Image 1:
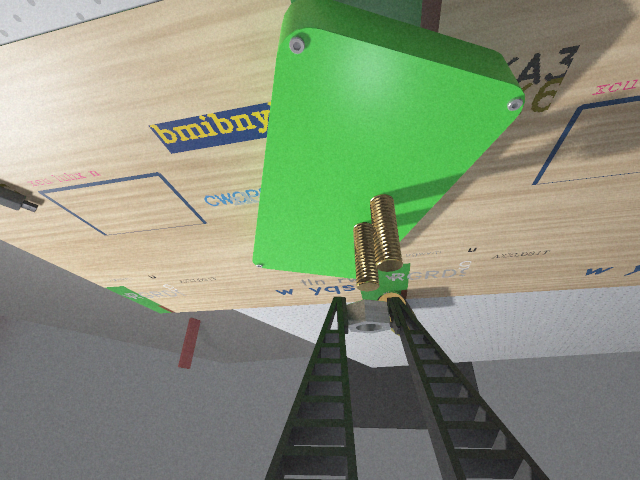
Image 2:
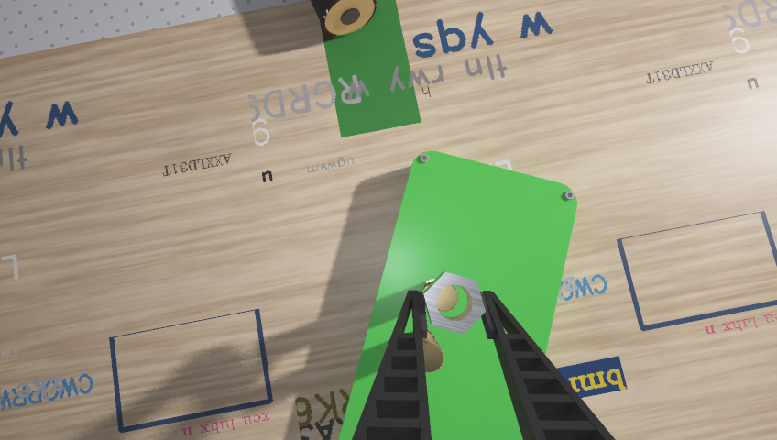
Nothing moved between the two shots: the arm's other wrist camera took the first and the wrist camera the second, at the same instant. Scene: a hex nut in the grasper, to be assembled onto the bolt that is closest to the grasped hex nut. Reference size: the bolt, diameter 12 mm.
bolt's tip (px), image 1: (368, 287)
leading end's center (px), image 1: (367, 306)
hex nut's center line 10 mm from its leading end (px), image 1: (369, 327)
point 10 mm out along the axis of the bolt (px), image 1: (369, 306)
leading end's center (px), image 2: (450, 300)
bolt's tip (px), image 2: (444, 296)
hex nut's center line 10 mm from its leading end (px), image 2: (454, 302)
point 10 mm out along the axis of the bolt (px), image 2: (447, 299)
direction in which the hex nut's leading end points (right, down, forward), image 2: [0.02, 0.12, 0.99]
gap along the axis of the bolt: 10.3 mm
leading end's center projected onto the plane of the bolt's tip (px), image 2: (446, 297)
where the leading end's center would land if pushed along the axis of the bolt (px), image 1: (366, 286)

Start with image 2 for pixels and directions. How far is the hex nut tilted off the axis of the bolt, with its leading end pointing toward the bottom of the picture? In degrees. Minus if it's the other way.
0

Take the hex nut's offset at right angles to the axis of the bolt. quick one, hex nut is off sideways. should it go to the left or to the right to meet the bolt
to the left

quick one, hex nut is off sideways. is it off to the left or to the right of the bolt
to the right

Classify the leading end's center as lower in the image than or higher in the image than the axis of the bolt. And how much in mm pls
lower, 0.4 mm

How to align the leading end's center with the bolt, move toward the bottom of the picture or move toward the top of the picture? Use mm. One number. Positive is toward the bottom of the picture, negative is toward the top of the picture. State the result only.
-0.4

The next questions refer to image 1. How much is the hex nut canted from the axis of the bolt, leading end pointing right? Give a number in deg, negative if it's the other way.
0

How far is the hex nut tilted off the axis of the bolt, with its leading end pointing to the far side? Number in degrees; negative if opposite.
0
